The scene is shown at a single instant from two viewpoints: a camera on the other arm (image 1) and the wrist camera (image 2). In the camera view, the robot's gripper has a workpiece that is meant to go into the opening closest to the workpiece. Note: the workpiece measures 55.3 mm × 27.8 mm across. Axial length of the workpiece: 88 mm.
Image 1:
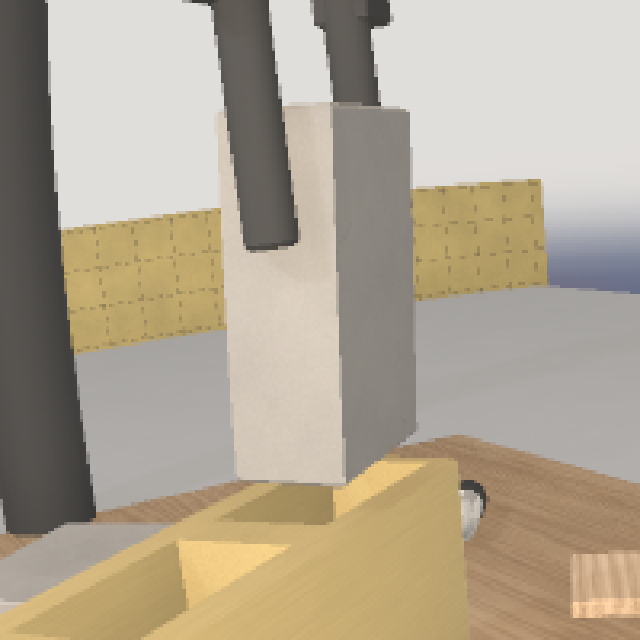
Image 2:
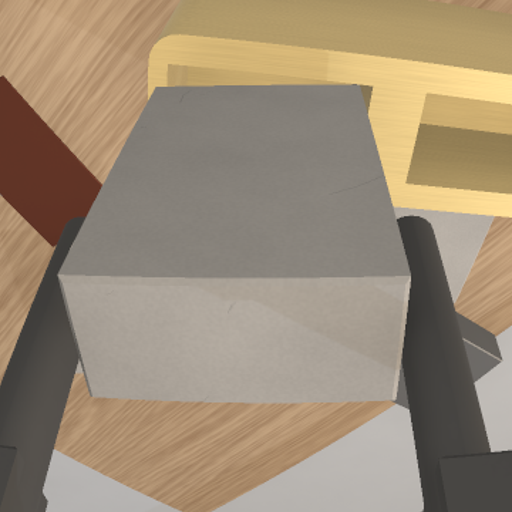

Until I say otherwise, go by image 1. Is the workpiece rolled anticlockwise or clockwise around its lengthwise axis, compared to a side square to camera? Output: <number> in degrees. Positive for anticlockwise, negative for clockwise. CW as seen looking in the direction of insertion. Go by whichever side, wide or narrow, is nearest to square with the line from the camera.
-22

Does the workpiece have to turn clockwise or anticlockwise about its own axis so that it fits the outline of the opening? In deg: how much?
clockwise, 7°

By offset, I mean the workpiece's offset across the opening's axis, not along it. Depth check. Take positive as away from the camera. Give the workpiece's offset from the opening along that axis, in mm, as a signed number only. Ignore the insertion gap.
+0.7

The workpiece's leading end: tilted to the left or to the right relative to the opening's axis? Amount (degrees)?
left, 3°

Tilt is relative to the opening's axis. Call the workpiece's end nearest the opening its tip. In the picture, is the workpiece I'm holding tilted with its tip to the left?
Yes

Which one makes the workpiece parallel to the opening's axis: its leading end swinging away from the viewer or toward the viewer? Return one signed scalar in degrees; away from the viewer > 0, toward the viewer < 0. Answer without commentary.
-2

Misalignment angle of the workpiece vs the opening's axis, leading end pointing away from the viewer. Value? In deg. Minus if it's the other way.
2

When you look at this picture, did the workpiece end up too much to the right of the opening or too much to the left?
right

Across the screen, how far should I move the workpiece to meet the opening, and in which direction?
2.2 mm to the left

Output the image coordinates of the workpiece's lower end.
(332, 456)

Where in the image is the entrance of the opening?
(327, 489)

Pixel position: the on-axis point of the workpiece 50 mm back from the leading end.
(324, 260)

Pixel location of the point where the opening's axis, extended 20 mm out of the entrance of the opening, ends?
(319, 413)

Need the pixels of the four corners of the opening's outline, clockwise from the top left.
(214, 519), (329, 460), (428, 462), (325, 525)

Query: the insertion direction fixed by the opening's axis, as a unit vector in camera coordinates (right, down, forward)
[0.08, 0.93, 0.35]

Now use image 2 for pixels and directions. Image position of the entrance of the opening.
(265, 123)

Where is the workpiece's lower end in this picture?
(258, 131)

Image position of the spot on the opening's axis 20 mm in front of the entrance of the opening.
(261, 157)

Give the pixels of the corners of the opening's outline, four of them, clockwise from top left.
(167, 63), (373, 86), (355, 178), (164, 158)

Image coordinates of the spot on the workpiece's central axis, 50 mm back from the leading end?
(247, 226)

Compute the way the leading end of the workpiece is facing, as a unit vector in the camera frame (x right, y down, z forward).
[-0.02, -0.44, 0.90]

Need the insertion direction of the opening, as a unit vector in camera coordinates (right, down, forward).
[-0.01, -0.50, 0.86]

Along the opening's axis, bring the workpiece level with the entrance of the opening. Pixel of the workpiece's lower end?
(259, 117)

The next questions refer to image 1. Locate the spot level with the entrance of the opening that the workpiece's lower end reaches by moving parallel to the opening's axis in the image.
(335, 487)

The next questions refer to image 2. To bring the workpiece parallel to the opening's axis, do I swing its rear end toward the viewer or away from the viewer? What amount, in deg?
away, 4°

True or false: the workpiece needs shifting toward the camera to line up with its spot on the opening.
False
